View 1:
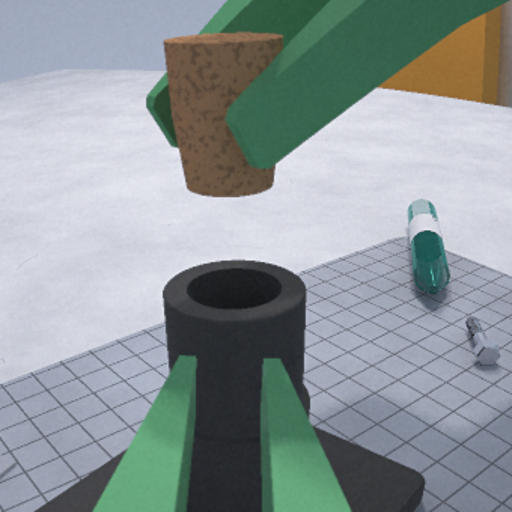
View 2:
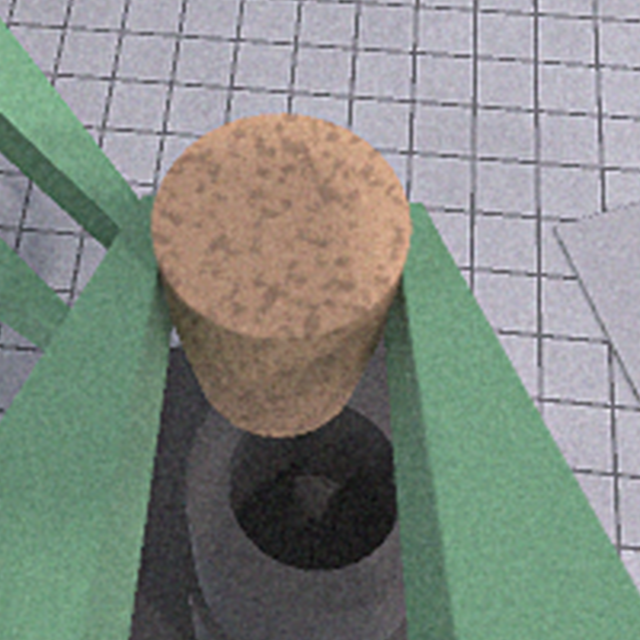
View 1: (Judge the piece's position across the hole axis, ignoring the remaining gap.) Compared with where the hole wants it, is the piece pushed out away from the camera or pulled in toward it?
Pulled in
